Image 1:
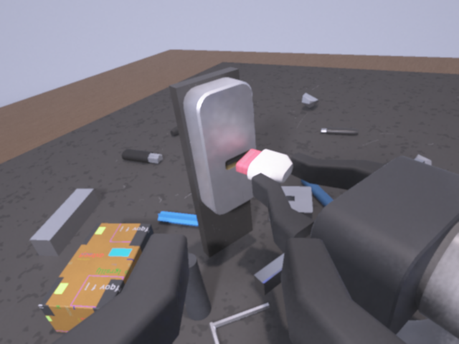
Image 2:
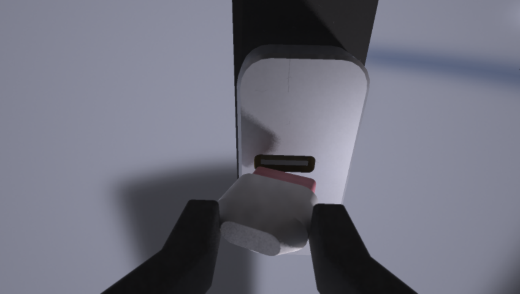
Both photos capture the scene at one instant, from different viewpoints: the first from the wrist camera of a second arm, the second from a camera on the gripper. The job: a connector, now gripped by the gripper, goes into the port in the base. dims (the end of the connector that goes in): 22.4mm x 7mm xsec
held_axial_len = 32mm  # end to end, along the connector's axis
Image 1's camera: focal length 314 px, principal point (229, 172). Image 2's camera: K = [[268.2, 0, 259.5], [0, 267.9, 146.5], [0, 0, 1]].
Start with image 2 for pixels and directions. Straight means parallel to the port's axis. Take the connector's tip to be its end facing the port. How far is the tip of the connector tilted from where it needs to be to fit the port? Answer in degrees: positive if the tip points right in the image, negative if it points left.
+20°
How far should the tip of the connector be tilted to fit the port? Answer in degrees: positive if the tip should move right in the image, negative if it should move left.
-20°
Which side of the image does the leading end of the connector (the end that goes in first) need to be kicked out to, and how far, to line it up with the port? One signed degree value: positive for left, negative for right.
20°
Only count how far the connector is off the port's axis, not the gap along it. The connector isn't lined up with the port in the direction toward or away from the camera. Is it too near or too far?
Too far
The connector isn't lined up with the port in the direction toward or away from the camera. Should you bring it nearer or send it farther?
Nearer
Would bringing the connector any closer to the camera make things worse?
No
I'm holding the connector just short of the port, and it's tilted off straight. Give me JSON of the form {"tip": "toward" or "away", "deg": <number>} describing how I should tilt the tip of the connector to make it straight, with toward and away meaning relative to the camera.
{"tip": "toward", "deg": 9}
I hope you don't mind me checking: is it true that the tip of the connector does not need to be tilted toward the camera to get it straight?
No
